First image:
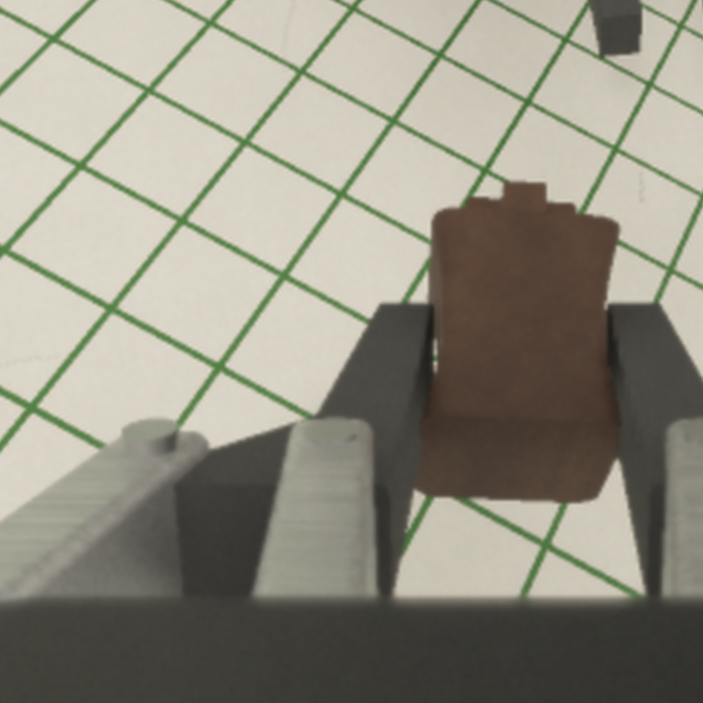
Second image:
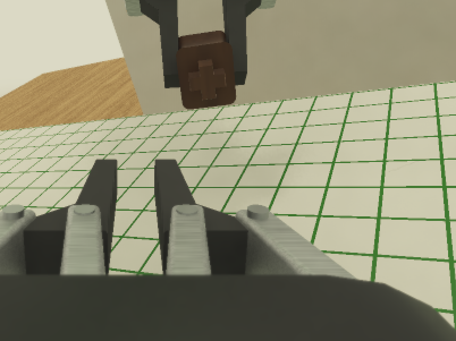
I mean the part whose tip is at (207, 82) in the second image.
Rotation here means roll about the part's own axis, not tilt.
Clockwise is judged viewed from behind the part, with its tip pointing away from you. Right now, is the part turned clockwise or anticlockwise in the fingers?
Clockwise
